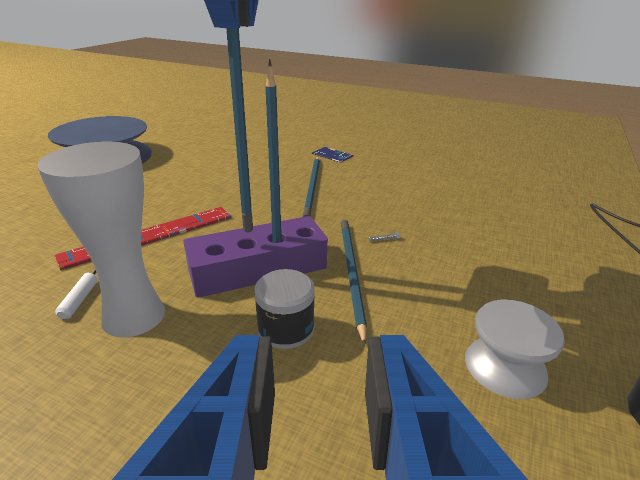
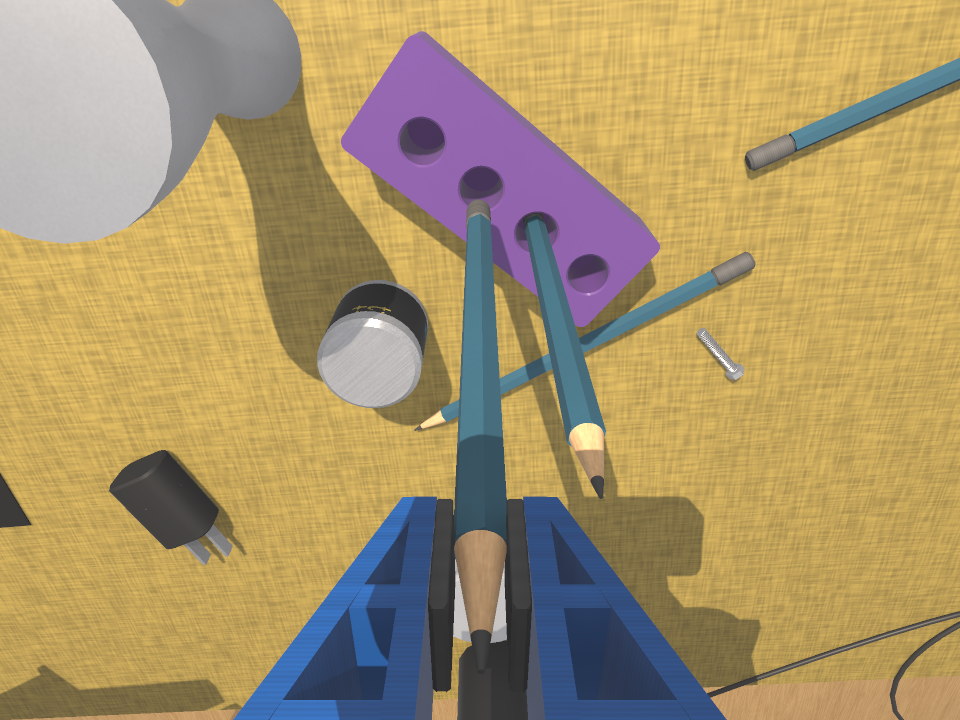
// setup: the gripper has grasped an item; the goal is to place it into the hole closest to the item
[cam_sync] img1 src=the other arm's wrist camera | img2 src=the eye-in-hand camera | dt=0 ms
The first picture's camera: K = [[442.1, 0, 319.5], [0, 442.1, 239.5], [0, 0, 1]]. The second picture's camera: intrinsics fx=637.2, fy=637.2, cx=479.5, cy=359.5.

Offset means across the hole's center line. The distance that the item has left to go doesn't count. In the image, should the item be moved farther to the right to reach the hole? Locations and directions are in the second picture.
Yes

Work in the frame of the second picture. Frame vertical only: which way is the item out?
Toward the bottom

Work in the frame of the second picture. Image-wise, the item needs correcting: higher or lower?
Higher

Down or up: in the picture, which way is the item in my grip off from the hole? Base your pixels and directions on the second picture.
down
